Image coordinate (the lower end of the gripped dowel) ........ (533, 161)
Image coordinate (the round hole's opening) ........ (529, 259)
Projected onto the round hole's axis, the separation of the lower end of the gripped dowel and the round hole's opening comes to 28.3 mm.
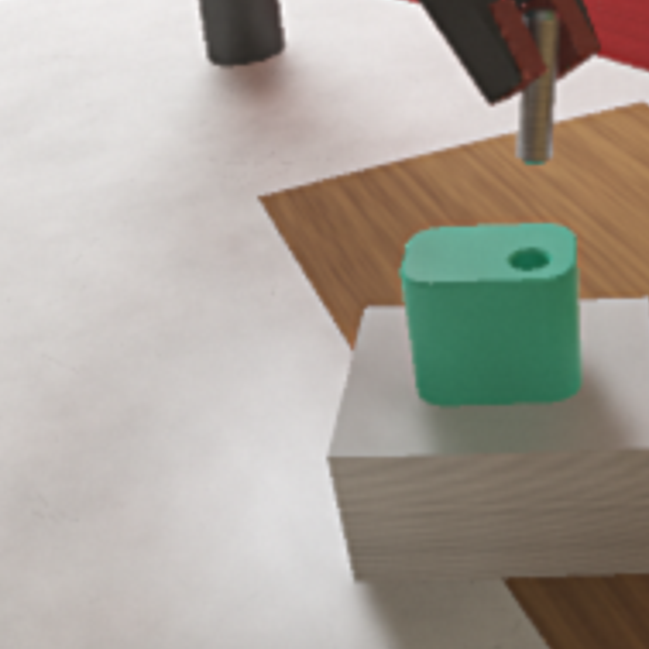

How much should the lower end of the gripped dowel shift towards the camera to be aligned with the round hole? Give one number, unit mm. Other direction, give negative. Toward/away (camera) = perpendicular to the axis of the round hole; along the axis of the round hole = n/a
1.8
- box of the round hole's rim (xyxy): [510, 249, 548, 268]
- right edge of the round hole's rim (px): (549, 257)
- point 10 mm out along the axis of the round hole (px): (527, 226)
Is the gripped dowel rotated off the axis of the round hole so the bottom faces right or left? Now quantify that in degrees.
left, 7°
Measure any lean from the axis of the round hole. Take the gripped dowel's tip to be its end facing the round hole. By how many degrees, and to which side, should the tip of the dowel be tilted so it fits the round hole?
7° to the right
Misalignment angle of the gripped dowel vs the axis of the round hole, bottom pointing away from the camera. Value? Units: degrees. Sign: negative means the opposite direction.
-5
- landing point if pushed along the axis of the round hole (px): (539, 254)
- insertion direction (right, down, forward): [0.03, 0.85, 0.52]
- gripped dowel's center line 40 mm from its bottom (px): (543, 12)
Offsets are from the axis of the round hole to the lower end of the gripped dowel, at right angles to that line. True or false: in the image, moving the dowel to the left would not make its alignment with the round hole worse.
True
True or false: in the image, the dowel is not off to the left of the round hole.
True
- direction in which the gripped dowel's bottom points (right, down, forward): [-0.08, 0.90, 0.43]
